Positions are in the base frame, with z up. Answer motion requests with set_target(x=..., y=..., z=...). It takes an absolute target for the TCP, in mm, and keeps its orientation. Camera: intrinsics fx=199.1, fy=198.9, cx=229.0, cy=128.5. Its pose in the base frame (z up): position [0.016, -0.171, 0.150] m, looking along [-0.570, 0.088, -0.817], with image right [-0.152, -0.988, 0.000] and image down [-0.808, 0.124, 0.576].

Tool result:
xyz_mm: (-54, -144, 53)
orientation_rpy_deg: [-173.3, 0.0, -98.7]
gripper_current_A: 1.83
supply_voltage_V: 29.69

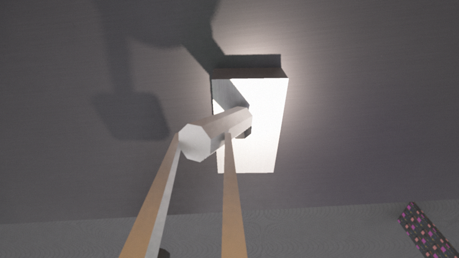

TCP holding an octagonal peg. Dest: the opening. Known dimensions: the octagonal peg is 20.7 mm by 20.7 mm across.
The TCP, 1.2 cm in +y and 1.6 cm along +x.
set_target(x=-38, y=-132, z=53)
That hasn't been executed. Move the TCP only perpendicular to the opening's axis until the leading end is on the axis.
set_target(x=-72, y=-142, z=53)
